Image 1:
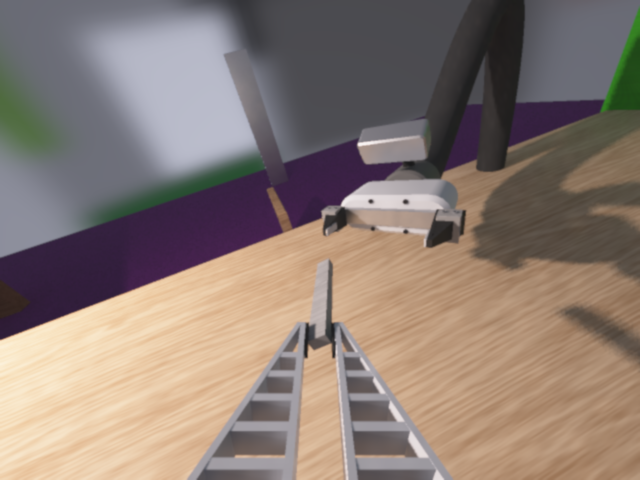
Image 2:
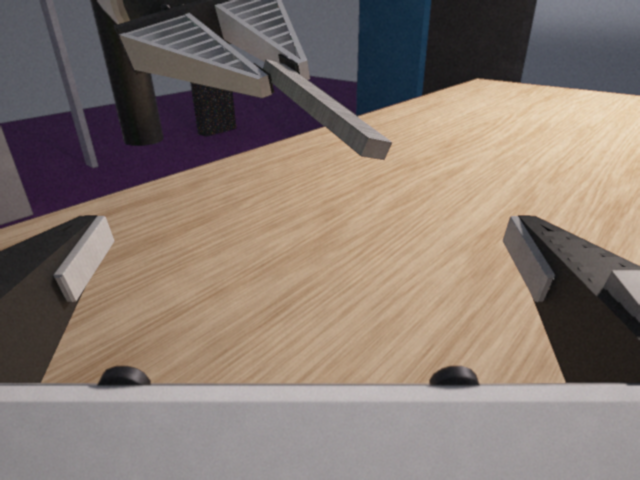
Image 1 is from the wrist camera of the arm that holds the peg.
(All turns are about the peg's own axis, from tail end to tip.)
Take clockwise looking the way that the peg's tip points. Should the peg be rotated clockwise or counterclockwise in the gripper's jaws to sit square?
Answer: clockwise

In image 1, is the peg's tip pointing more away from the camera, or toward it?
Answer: away

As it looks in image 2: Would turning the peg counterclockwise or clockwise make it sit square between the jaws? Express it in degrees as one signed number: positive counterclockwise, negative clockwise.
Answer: 31
